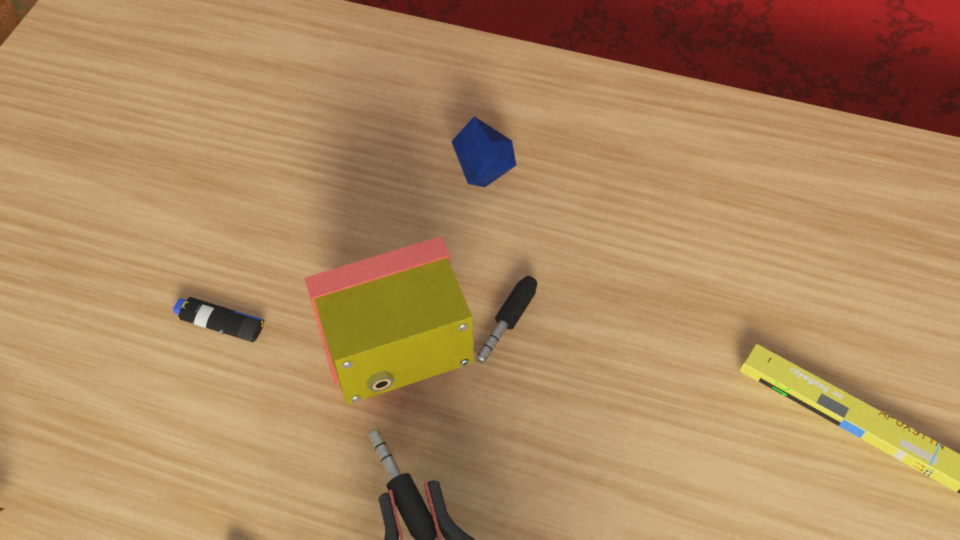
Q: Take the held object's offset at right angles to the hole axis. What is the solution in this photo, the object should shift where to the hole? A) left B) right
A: B

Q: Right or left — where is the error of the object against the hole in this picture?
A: Left

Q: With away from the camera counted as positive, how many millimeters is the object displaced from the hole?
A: 7 mm

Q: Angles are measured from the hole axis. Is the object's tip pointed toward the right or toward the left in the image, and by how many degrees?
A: Toward the left, 8°

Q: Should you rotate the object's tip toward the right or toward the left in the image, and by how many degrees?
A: Toward the right, 8°

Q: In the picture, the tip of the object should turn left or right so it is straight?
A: right
